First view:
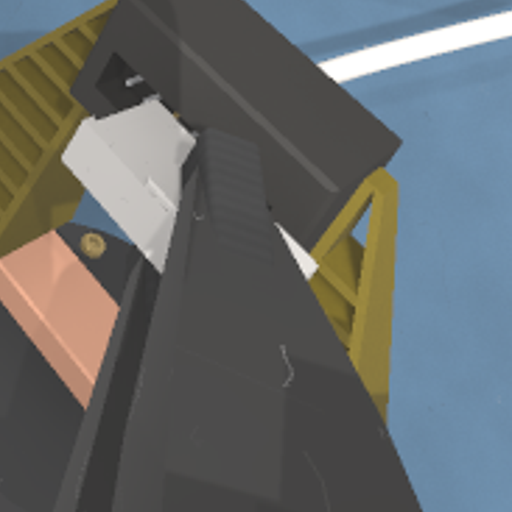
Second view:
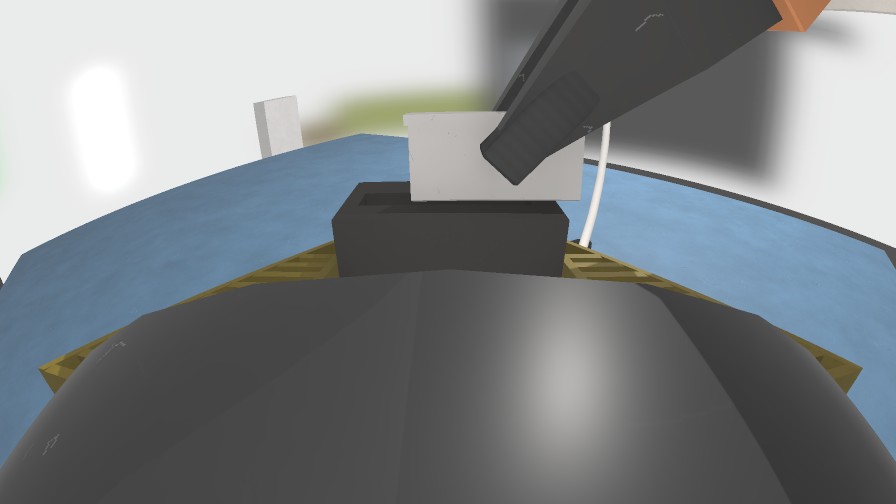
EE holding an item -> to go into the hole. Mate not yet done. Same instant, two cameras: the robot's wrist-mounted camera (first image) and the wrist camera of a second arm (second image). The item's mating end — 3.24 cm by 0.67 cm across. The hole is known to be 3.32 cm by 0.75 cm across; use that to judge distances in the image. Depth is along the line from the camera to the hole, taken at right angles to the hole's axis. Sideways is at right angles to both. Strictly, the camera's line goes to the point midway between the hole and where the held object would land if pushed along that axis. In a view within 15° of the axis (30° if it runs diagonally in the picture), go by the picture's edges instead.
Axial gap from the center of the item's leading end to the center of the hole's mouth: 1 mm
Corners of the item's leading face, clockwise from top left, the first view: (157, 98), (319, 265), (294, 299), (136, 131)
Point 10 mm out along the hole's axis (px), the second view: (445, 148)
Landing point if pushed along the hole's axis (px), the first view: (224, 192)
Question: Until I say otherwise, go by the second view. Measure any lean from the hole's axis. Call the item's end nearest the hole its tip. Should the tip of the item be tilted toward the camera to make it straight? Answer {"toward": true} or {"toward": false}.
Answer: {"toward": false}
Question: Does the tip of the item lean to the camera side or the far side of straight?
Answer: It leans to the camera side, by 3°.
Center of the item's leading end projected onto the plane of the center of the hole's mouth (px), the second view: (495, 198)
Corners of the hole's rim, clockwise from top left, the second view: (365, 193), (525, 193), (532, 205), (357, 205)
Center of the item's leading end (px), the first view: (222, 194)
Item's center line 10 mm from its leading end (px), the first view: (182, 216)
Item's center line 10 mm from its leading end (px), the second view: (496, 145)
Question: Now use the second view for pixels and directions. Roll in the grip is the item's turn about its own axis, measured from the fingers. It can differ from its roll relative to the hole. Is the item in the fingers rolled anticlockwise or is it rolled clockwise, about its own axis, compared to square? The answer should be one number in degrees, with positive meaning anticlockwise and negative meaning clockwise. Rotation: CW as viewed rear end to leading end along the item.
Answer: 0
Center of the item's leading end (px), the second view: (495, 196)
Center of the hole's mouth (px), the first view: (177, 143)
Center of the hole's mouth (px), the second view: (445, 198)
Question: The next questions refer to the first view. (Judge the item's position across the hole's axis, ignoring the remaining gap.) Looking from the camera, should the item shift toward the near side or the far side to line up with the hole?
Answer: Far side
